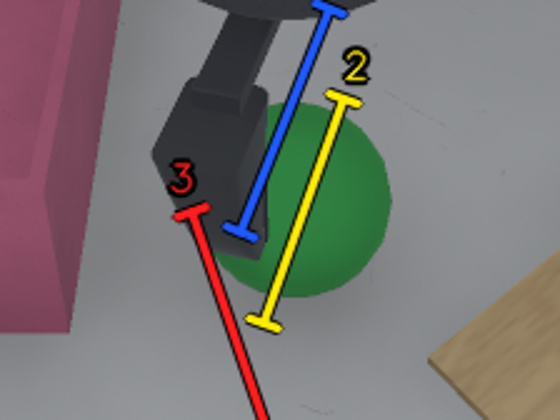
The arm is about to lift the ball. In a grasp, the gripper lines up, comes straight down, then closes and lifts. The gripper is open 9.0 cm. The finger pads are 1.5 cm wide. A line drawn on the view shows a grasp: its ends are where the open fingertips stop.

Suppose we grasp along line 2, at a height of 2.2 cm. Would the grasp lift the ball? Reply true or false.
true
